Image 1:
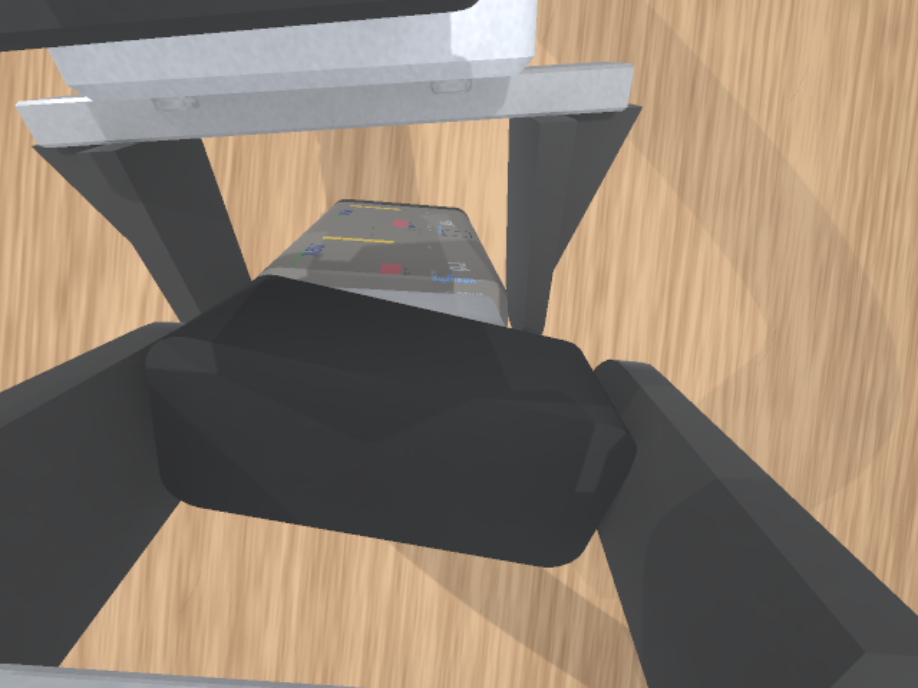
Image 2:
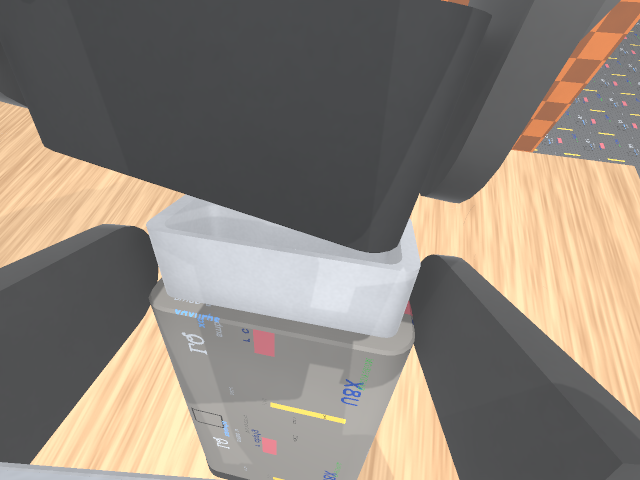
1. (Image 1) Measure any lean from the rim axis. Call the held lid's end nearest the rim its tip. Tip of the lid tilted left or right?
Right
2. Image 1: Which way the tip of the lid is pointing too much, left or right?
It points too much to the right.
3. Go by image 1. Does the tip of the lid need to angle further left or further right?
Further left
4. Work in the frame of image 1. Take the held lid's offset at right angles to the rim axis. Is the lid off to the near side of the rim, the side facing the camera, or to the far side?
near
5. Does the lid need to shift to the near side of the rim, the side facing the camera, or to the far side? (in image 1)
far
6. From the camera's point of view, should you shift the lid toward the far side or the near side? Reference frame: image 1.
The far side
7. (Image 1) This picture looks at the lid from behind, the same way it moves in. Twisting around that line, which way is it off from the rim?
Clockwise.
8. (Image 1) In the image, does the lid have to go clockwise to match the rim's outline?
No.
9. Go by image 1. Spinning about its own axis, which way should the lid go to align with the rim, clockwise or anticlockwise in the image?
It should go anticlockwise.
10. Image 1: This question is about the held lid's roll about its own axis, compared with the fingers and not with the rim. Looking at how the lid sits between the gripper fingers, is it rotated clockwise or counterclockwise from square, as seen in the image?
Clockwise
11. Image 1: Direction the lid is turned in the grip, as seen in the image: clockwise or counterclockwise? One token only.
clockwise
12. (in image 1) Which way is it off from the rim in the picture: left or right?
Right
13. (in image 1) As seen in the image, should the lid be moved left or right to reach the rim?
Left
